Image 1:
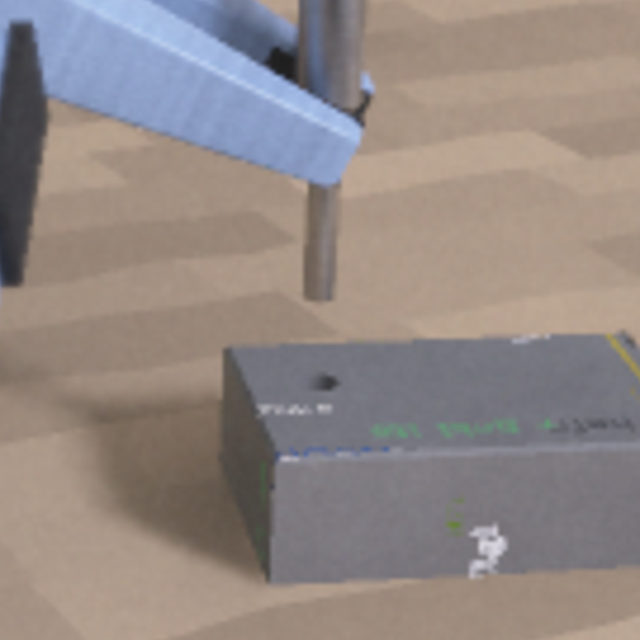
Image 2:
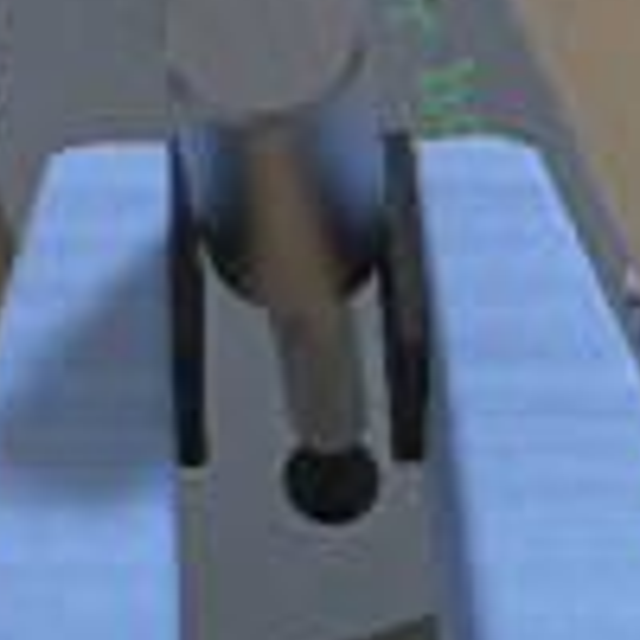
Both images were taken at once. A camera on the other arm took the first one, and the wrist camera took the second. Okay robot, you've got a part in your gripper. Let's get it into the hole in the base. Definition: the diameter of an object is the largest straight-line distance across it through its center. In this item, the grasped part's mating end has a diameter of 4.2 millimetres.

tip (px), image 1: (318,297)
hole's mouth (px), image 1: (317,382)
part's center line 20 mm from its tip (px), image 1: (325,146)
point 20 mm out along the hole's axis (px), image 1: (325,237)
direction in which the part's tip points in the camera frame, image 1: [-0.04, 0.97, 0.22]
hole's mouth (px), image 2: (331,479)
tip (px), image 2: (329,415)
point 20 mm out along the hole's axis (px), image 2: (328,351)
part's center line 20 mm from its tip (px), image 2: (304,276)
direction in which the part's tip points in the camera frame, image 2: [0.20, 0.42, 0.89]
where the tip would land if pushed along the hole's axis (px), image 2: (331,487)
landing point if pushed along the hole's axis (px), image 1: (313,381)
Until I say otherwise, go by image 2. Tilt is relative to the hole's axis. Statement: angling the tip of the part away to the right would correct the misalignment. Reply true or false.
false
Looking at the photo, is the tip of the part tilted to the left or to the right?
To the right.
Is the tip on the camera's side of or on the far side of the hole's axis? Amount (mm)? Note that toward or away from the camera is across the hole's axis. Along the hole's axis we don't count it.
0.5 mm to the camera's side
